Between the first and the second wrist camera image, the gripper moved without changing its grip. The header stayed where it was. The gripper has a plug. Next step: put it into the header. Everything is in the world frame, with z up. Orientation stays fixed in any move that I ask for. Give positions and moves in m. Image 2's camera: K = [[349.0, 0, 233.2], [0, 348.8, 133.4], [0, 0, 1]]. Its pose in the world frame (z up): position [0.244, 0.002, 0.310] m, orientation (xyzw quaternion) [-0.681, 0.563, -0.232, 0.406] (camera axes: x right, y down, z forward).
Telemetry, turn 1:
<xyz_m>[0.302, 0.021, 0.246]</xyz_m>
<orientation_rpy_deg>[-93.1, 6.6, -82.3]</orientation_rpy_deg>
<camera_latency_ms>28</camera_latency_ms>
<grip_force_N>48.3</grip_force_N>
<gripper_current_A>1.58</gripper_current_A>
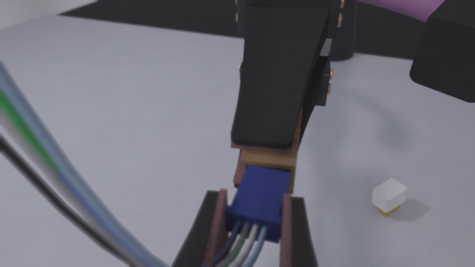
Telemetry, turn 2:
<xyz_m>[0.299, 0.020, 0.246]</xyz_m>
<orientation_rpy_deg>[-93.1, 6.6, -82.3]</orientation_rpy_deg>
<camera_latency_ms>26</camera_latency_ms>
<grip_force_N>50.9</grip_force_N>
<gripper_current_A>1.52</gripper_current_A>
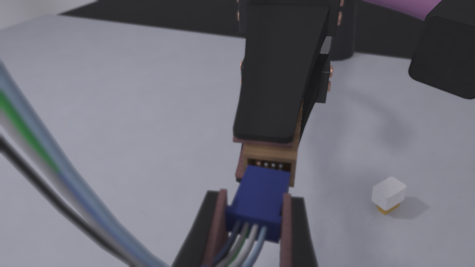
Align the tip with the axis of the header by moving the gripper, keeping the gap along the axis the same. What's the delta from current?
[0.000, 0.001, -0.002]
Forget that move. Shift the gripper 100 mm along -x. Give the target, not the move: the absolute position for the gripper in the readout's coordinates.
[0.199, 0.020, 0.246]
